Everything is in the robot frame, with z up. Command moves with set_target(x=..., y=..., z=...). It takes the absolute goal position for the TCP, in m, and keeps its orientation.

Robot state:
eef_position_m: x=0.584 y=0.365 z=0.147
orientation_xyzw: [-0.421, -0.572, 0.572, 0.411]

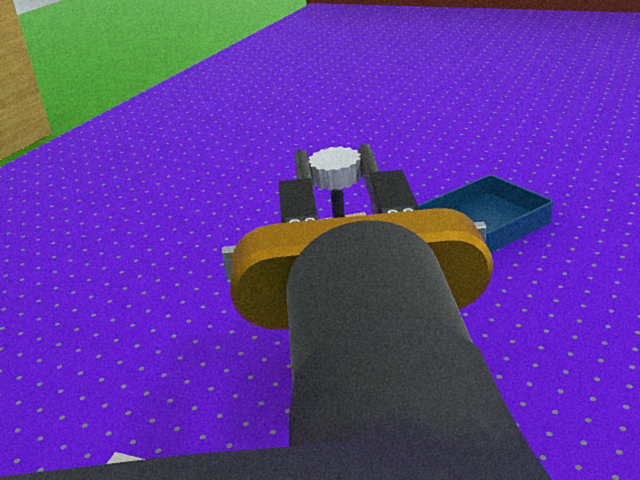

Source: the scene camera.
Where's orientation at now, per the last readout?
[-0.421, -0.572, 0.572, 0.411]
